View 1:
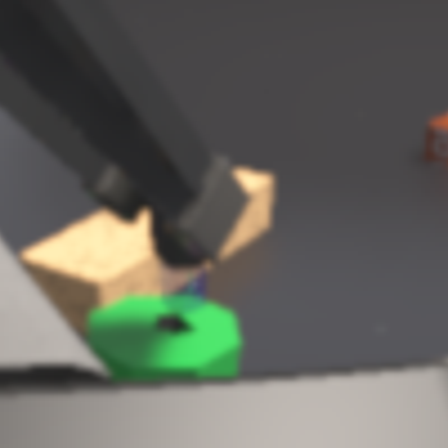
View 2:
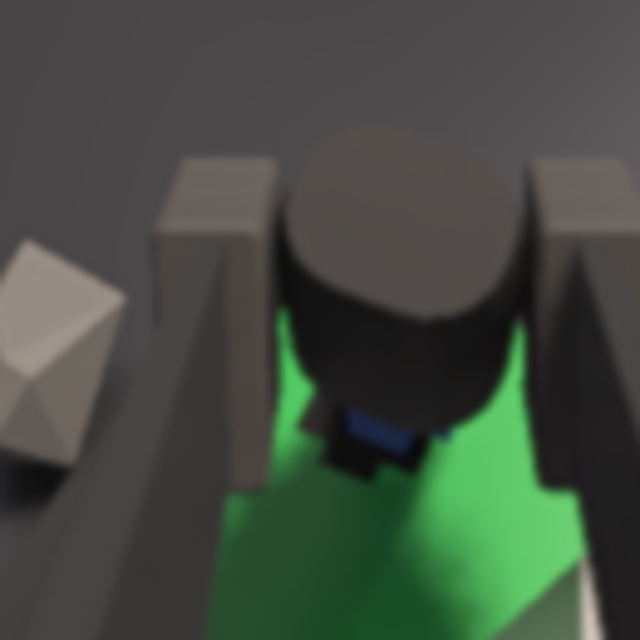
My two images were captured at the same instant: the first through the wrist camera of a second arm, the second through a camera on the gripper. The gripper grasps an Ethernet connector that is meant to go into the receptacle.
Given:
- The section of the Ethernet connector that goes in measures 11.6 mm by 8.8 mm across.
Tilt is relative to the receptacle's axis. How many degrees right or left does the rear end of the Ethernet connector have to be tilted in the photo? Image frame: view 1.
4° right.
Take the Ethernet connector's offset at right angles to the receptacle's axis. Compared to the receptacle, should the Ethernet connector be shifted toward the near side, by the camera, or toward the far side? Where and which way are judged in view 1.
Toward the far side, 3 mm.
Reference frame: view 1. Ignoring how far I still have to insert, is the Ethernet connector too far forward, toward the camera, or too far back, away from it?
It's too far forward.
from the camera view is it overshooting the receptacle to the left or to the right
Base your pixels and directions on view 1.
to the right
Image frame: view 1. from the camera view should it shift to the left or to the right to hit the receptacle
to the left
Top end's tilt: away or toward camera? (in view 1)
toward
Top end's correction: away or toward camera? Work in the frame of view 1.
away
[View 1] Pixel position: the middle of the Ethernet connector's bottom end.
[184, 298]
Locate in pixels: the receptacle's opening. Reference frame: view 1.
[175, 323]
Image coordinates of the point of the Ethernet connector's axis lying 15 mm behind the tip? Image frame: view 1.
[181, 251]
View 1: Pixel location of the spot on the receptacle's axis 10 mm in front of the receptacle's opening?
[176, 289]
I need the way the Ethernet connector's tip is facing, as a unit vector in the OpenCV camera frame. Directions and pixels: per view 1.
[0.12, 0.85, 0.51]
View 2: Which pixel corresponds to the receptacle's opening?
[371, 419]
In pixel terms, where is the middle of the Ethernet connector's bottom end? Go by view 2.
[401, 385]
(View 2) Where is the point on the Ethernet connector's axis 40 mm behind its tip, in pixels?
[401, 240]
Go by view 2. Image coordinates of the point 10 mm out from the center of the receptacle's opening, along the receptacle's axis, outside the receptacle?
[361, 371]
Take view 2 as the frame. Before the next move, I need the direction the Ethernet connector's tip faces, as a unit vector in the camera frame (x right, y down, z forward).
[0.00, 0.40, 0.92]
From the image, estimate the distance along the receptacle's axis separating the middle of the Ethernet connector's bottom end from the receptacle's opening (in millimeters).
9 mm
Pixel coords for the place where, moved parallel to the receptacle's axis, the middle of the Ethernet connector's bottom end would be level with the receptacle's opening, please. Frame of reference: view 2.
[408, 426]
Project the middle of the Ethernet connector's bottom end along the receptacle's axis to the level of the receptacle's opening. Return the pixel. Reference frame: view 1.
[183, 328]
